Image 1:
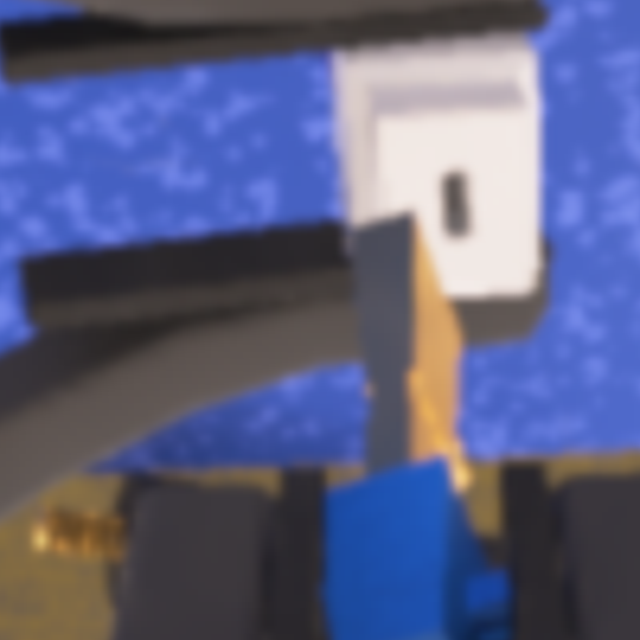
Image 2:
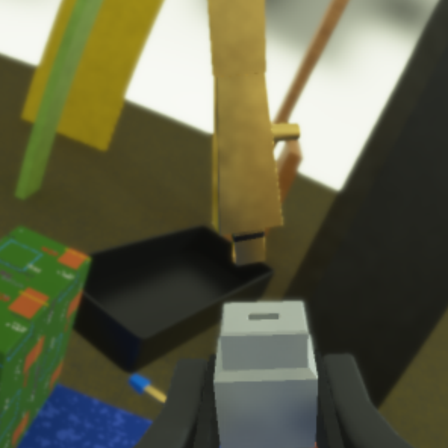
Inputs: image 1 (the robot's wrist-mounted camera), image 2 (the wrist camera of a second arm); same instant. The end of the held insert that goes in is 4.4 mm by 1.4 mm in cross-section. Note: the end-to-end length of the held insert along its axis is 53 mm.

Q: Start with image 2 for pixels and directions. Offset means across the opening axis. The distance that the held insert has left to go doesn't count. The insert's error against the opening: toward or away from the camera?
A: Toward
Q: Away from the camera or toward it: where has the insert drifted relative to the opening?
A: Toward it
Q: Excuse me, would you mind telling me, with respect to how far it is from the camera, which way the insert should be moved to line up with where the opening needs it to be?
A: Farther from the camera
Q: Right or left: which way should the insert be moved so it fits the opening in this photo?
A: right
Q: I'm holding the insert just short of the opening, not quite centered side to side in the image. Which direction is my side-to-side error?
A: Leftward.
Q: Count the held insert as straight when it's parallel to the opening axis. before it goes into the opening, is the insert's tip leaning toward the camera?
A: no
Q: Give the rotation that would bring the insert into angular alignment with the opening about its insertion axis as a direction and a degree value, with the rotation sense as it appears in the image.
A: clockwise 16 deg
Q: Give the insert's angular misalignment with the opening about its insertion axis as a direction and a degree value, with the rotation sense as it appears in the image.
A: anticlockwise 16 deg
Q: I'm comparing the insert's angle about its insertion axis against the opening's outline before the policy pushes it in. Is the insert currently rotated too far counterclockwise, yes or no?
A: Yes.
